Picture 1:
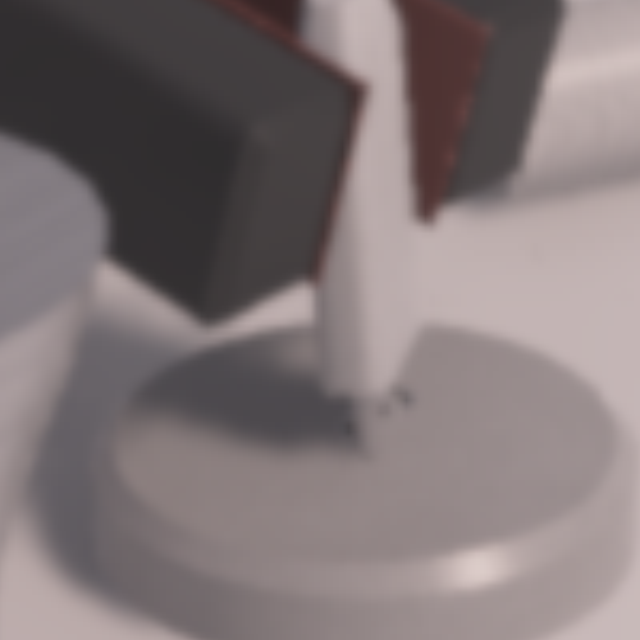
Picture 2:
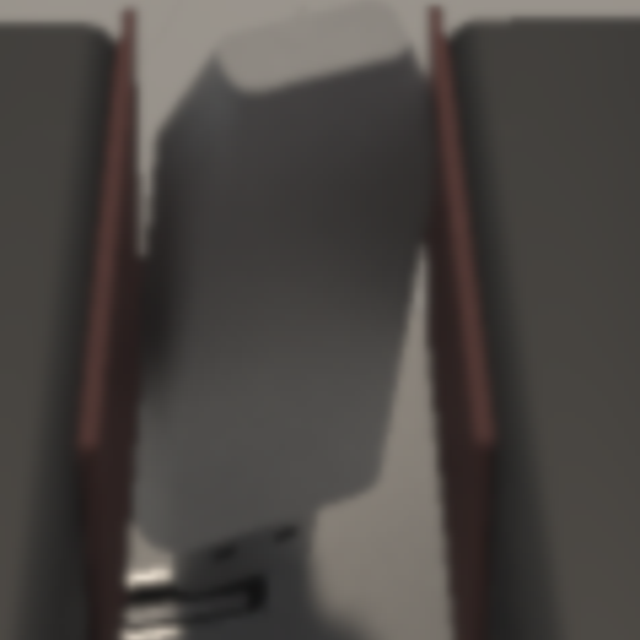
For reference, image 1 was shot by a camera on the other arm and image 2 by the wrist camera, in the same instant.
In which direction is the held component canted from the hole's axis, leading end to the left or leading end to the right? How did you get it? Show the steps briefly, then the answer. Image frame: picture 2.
Leading end at (242, 559)
30 mm back along its center line: (291, 201)
If it were straight, that would be at (256, 184)
The difference has a component of 35.7 px to the right
At about 20.54 px/mm, that's 35.7 / 20.54 = 1.7 mm
Its top leans asin(1.7 / 30) = 3° that way, so its leading end points to the left
Answer: Left

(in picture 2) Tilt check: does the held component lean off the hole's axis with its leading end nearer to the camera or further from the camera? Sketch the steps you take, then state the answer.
If it were straight, the held component would be seen about 34° from end-on
It's seen about 33° from end-on
Its top leans 34 - 33 = 1° nearer to the camera, so its leading end points further from the camera
Answer: Further

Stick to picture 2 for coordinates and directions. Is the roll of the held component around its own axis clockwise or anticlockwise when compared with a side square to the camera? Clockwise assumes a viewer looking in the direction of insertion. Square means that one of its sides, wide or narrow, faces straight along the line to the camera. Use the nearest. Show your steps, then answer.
Across its leading end, its midline runs from (172, 581) to (310, 537)
Square to the camera, that would run from (168, 547) to (315, 570)
So it's rolled about 29° anticlockwise
Answer: Anticlockwise

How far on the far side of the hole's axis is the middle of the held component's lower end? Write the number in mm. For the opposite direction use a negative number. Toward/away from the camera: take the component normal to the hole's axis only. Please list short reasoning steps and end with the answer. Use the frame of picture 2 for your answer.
Picture 2: leading end at (242, 559), hole at (188, 599)
Picture 1: leading end at (378, 432), hole at (377, 414)
Let g be the gap along the axis, d the offset away from picture 2's camera, and s the offset to the right in picture 2
s ≈ 2.9 mm
In picture 2 it looks 2.1 mm out along the axis: 0.55 g + 0.83 d - 0.01 s = 2.1
In picture 1 it looks -1.5 mm out along the axis: 0.88 g - 0.3 d - 0.37 s = -1.5
Solving: g = 0.3 mm, d = 2.4 mm
Answer: 2.4

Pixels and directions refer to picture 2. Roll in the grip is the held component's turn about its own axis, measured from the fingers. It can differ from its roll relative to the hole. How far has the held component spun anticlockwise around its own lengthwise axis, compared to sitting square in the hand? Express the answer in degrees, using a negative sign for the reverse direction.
22

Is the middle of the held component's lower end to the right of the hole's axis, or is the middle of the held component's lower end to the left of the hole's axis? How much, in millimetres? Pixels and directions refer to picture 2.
2.9 mm right

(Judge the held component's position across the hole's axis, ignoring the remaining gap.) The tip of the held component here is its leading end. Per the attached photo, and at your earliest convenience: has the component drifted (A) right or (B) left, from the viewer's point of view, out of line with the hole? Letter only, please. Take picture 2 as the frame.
A

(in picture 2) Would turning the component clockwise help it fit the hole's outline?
Yes.

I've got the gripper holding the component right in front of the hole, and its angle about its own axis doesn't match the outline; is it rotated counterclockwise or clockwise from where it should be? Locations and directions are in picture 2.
It's rotated 11° counterclockwise from where it should be.
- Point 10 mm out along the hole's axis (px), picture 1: (376, 308)
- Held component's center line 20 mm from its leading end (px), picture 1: (360, 219)
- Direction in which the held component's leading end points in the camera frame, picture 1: [0.11, 0.89, 0.44]
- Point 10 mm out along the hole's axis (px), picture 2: (190, 485)
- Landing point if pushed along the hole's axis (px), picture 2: (241, 562)
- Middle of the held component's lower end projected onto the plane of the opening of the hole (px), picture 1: (378, 435)
